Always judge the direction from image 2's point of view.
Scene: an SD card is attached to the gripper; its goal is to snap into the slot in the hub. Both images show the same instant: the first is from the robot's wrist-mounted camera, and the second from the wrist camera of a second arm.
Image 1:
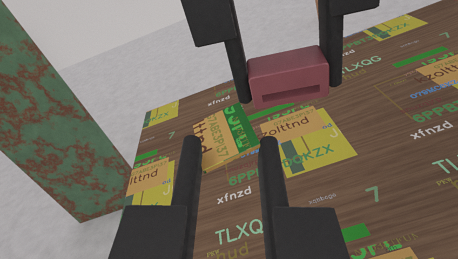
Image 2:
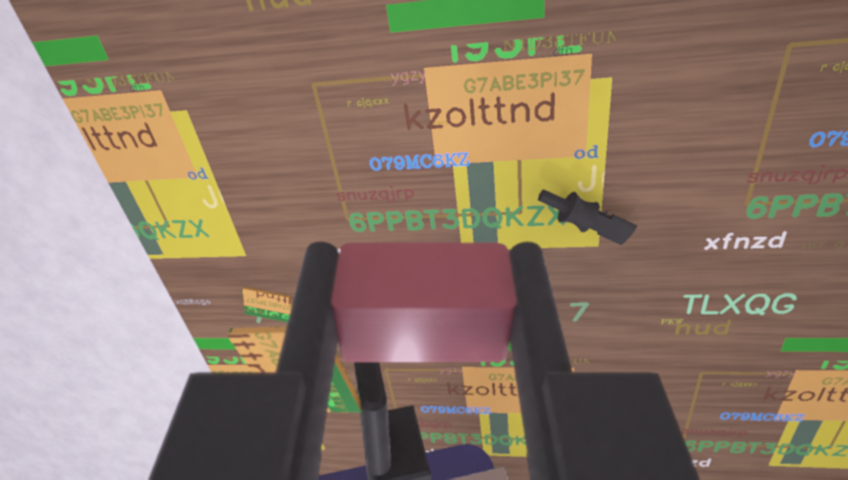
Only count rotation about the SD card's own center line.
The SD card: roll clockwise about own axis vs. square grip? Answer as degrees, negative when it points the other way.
23
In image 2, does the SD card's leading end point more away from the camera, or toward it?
Toward
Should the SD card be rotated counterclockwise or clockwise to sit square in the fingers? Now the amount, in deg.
23° counterclockwise
